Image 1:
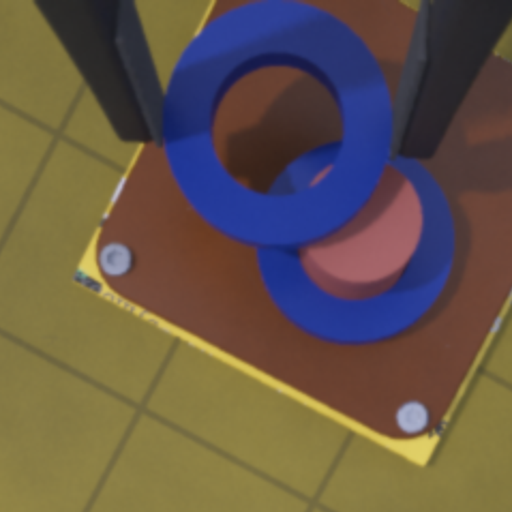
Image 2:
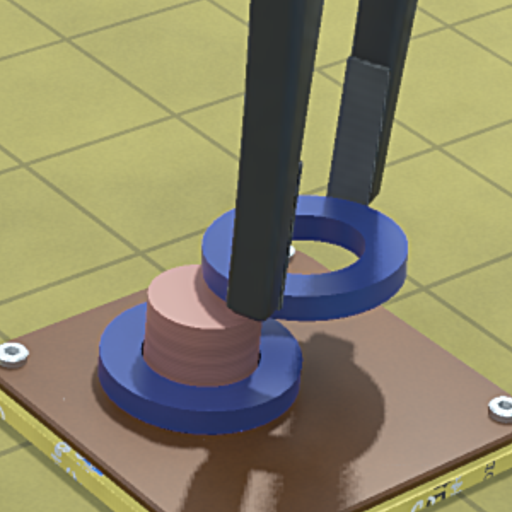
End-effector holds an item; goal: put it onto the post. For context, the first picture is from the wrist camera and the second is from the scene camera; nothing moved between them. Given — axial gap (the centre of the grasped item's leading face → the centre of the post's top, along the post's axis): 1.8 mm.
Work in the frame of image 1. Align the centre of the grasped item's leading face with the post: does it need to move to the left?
No

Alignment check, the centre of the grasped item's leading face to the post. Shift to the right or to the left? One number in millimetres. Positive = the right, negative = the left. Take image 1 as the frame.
14.6

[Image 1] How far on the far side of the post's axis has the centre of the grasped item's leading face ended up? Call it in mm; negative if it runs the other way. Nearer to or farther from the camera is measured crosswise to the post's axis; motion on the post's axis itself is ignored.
11.5

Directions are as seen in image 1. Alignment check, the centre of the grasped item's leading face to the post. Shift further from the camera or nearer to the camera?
Nearer

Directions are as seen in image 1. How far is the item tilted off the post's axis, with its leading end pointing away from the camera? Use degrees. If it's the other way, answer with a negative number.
5.3

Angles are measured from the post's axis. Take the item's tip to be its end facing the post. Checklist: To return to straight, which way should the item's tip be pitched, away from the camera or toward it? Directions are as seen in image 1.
The tip should be pitched 5.3° toward the camera.

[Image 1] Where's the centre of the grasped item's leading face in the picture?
x=278, y=136

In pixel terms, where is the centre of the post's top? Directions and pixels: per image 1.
x=360, y=220

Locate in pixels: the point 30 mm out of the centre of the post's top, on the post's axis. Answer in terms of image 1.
x=380, y=143

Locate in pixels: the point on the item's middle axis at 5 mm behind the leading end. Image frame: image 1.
x=277, y=125

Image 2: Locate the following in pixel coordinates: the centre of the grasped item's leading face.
x=304, y=270

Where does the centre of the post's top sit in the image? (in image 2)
x=206, y=296

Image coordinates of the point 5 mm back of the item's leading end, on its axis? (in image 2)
x=304, y=244

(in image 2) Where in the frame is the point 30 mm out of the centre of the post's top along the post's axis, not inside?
x=220, y=143

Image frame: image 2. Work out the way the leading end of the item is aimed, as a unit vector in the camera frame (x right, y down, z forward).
[0.02, 0.81, 0.58]

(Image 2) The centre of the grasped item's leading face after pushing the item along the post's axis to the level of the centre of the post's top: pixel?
x=303, y=278

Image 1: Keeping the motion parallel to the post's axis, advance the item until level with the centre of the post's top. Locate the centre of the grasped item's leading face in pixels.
x=278, y=140

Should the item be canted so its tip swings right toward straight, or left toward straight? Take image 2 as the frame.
Left

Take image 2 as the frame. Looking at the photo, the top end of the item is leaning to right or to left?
left

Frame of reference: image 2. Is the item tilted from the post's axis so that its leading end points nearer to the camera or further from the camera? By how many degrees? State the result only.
2.5 degrees nearer

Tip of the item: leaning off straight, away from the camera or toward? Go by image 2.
Toward
